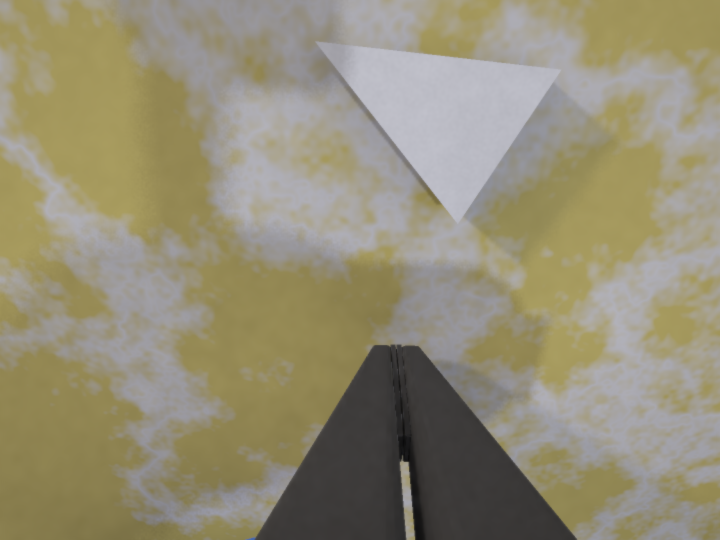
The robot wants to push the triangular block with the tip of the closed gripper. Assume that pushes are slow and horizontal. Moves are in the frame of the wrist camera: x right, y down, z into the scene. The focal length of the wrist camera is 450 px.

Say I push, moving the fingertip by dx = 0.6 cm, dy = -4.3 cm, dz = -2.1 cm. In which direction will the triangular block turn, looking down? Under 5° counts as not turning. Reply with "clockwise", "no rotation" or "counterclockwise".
counterclockwise

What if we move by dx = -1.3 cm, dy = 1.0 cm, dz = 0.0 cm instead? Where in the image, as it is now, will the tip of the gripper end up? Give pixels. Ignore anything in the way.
(340, 398)

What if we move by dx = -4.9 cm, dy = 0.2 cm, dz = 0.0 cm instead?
(191, 363)
